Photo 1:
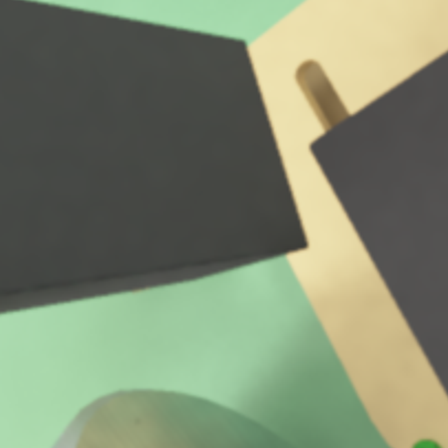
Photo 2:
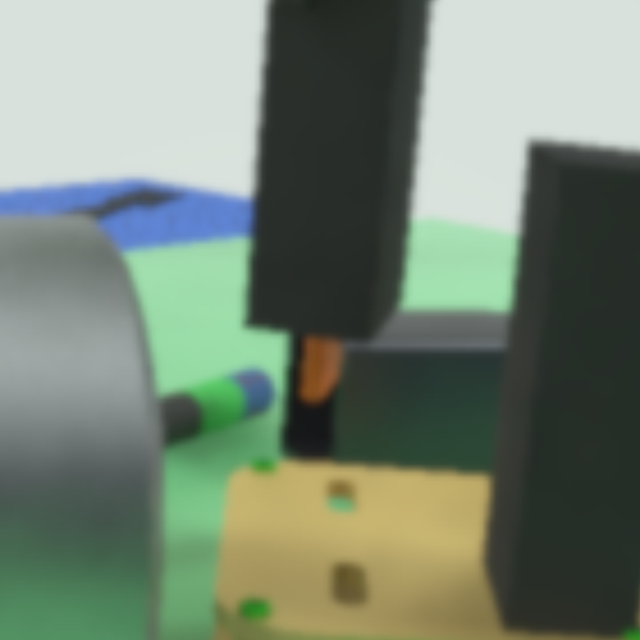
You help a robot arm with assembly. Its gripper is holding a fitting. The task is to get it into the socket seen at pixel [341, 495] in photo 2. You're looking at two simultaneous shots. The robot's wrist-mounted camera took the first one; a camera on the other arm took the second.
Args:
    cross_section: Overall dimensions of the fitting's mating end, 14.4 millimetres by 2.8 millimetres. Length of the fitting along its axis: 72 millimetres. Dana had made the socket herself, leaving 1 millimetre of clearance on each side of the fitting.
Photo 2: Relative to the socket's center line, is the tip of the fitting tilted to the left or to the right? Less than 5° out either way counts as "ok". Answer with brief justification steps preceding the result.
Tip at (320,386)
50 mm back along its center line: (349,52)
If it were straight, that would be at (347,50)
The difference has a component of 1.7 px to the right
At about 7.07 px/mm, that's 1.7 / 7.07 = 0.2 mm
Its back end leans asin(0.2 / 50) = 0° that way
Answer: ok
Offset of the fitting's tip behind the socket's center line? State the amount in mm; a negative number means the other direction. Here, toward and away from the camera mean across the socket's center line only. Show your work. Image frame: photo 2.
Photo 2: tip at (320,386), socket at (341,495)
Photo 1: tip at (259,162), socket at (326,104)
Let g be the gap along the axis, d the offset away from photo 2's camera, and s the offset to the right in photo 2
s ≈ -4.6 mm
In photo 2 it looks 15.9 mm out along the axis: 0.95 g + 0.3 d = 15.9
In photo 1 it looks 9.9 mm across the axis (down is positive): -0.74 d - 0.68 s = 9.9
Solving: g = 19.6 mm, d = -9.2 mm
Answer: -9.2
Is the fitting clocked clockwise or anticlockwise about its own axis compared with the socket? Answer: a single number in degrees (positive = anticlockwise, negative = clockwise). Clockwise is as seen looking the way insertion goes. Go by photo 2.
-13
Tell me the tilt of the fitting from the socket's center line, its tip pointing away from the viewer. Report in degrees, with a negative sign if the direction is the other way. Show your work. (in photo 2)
If it were straight, the fitting would be seen about 76° from end-on
It's seen about 72° from end-on
Its back end leans 76 - 72 = 4° toward the viewer, so its tip points away from the viewer
Answer: 4
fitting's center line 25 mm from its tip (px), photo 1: (155,163)
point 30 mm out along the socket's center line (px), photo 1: (217,82)
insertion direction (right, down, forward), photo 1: [0.73, 0.05, 0.69]
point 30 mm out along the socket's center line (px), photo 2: (358,309)
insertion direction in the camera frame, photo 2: [-0.07, 0.93, 0.36]
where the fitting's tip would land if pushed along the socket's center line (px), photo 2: (310,511)
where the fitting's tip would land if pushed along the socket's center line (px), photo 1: (327,169)
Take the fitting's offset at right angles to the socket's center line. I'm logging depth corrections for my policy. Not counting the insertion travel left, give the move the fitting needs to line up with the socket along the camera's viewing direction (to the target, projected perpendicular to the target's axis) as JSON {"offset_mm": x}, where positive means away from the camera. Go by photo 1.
{"offset_mm": 2.1}
